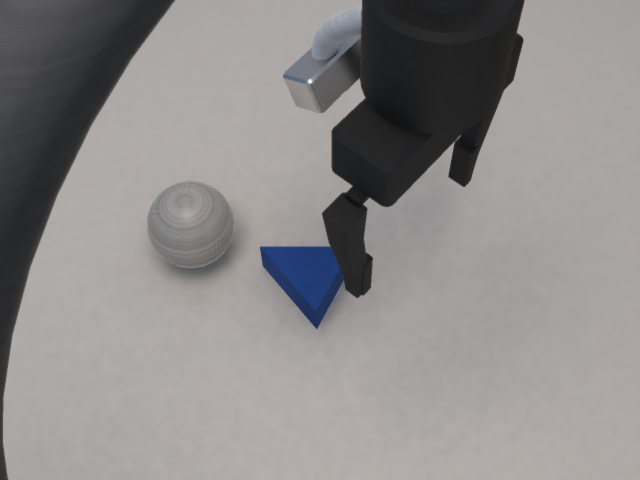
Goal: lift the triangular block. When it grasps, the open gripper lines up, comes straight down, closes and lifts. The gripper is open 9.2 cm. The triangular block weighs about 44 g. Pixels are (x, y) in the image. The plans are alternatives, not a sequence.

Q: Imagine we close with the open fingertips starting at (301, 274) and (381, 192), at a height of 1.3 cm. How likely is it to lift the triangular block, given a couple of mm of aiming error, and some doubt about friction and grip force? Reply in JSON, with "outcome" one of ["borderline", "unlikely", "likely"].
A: {"outcome": "unlikely"}

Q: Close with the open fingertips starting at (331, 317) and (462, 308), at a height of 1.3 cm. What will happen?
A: A finger hits the triangular block on the way in.

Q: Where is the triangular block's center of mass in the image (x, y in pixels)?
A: (309, 277)

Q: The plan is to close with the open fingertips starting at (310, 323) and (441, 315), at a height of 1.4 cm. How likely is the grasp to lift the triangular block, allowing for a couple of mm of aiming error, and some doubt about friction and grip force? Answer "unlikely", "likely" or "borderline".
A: unlikely

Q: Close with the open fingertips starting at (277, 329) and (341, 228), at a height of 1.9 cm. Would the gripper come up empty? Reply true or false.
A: false

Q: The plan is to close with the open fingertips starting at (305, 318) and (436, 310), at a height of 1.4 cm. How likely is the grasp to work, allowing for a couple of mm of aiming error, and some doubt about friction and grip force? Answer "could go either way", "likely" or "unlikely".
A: unlikely
